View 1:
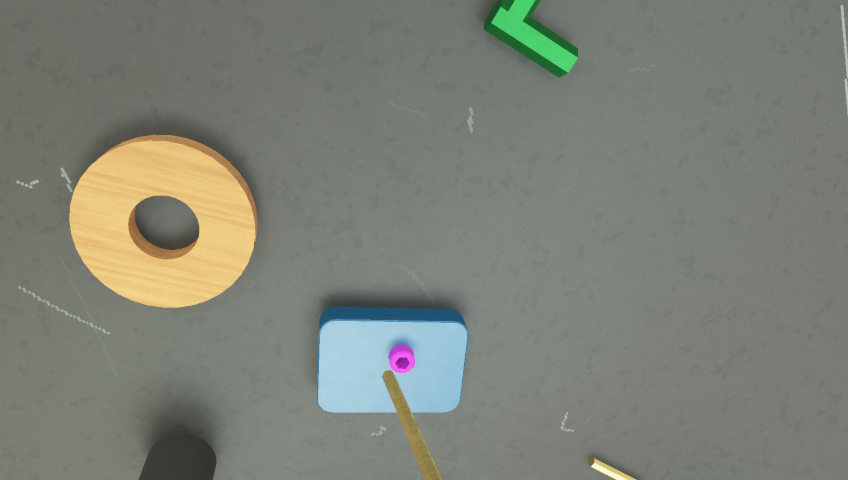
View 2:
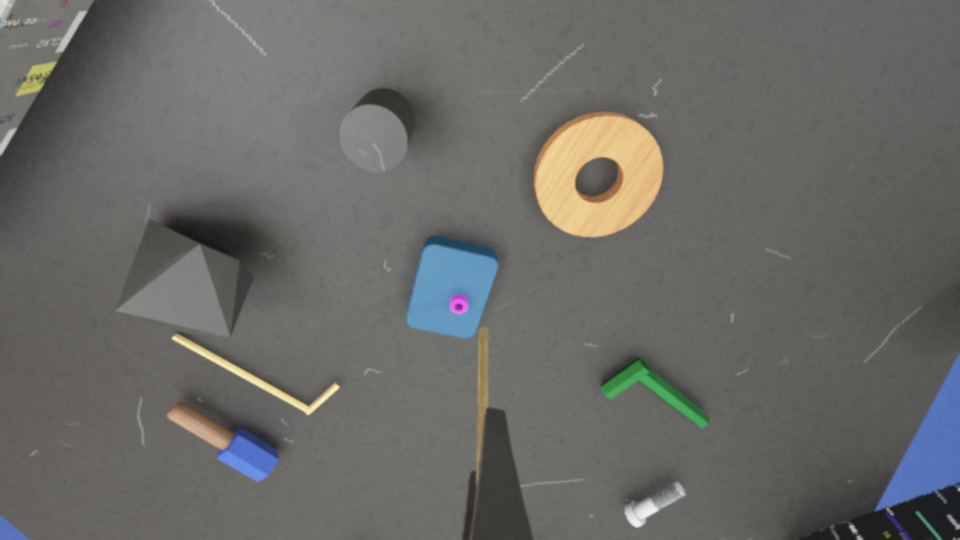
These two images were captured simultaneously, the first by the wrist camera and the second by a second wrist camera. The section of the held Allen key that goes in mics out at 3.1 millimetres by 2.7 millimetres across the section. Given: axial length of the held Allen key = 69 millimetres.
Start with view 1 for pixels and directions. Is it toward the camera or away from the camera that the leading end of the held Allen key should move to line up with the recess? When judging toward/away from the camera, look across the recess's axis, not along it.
away
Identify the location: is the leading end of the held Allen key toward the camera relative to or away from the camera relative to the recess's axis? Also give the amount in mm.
9 mm toward
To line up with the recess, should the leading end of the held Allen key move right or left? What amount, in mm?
4 mm right
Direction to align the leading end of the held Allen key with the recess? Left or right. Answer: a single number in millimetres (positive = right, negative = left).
4
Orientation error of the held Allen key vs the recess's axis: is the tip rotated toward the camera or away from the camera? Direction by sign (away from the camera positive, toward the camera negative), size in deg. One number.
-1
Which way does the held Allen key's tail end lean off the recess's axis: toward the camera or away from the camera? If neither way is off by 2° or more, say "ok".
ok
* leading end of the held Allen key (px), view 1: (387, 374)
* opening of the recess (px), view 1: (402, 363)
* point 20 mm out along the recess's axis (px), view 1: (409, 406)
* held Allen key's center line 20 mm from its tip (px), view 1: (409, 424)
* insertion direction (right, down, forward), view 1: [-0.12, -0.37, 0.92]
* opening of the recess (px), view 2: (458, 306)
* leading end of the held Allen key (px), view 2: (483, 329)
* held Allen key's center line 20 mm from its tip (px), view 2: (483, 375)
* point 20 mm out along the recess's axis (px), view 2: (458, 340)
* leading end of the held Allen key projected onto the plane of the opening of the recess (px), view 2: (482, 299)
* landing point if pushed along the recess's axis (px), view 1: (383, 337)
